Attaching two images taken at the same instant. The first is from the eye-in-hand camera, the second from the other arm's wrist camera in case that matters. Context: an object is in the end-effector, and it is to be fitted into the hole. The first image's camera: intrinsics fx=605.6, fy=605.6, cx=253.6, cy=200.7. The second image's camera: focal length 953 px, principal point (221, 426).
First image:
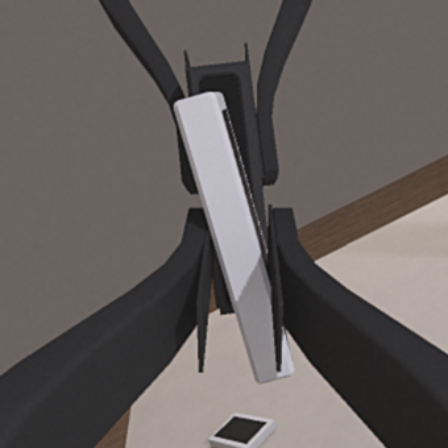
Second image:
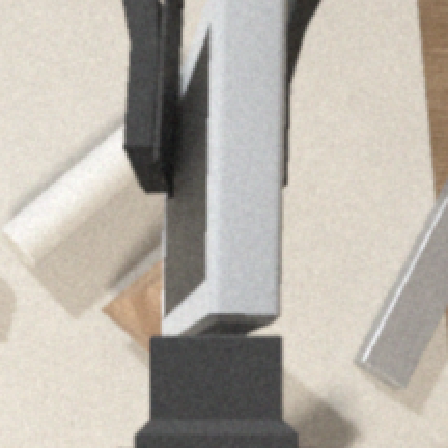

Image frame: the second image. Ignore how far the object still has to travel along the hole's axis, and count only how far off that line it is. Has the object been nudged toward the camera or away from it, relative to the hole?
Away from it
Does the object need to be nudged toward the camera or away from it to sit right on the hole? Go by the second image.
Toward it
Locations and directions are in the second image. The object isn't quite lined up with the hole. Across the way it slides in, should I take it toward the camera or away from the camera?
toward
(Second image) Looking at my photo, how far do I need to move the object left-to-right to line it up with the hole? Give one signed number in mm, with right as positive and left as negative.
+1.2 mm
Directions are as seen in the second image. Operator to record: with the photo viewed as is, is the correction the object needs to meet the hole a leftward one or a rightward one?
Rightward
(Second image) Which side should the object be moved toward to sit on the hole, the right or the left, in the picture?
right
